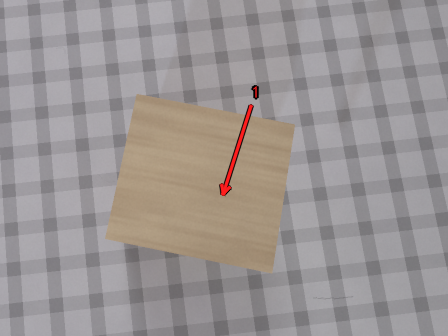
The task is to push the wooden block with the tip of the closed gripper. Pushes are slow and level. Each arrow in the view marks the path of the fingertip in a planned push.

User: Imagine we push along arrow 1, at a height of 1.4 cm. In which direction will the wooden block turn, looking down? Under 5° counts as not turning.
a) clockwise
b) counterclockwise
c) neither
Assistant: a
